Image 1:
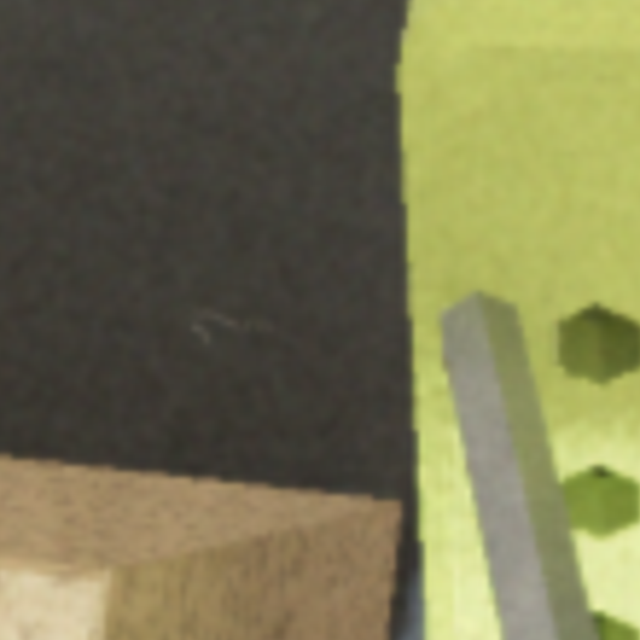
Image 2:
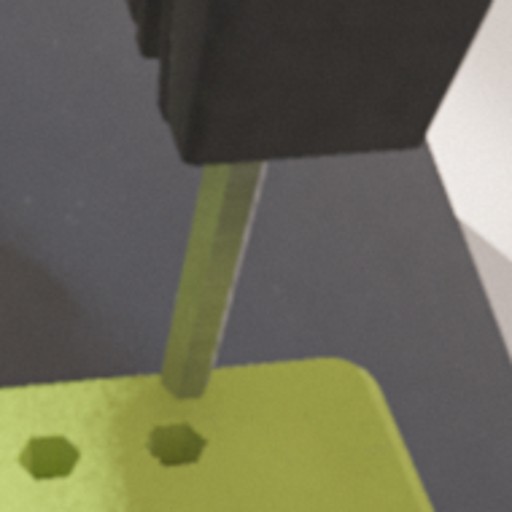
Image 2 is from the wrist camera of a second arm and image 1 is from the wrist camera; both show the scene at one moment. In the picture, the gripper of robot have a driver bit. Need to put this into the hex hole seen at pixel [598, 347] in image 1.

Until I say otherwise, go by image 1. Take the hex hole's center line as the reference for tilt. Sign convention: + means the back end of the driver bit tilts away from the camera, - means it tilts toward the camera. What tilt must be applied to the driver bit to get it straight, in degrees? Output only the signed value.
+3
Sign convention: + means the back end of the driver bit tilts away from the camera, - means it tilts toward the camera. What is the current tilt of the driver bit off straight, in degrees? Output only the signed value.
-3
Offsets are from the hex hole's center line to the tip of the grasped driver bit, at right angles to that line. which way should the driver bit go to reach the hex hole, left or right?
right
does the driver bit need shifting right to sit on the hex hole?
yes
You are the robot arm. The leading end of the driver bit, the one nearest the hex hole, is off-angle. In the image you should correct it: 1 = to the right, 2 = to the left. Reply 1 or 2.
1
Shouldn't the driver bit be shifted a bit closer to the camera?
No
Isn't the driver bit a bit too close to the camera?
Yes
